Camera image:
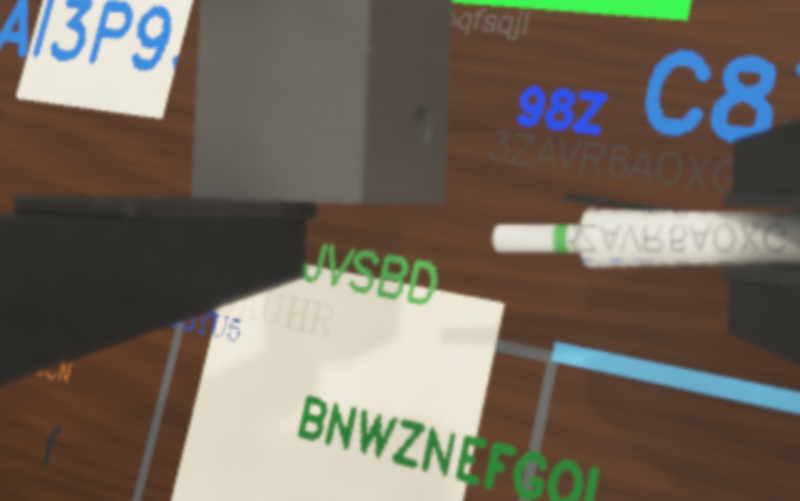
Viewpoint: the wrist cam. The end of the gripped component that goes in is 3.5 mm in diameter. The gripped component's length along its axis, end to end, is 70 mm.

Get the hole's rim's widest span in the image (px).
35 px
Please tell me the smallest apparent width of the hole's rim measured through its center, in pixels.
15 px
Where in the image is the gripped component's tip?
(498,238)
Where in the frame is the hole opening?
(422,125)
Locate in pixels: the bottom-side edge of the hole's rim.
(421,143)
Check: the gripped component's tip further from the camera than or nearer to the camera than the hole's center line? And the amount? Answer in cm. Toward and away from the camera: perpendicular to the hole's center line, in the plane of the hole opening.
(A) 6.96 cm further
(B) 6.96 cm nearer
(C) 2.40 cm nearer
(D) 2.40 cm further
D
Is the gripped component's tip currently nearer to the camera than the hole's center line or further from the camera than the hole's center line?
Further
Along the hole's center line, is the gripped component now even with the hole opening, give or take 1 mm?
Yes
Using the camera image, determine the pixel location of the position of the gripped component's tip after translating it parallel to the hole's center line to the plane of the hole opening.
(496,238)
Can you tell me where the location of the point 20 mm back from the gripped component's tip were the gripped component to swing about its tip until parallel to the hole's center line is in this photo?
(647,245)
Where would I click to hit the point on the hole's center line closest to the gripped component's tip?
(424,125)
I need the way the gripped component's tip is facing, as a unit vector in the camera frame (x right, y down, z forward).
[-0.97, 0.02, 0.23]
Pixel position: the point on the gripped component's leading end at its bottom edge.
(498,251)
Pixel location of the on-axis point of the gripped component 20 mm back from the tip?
(646,238)
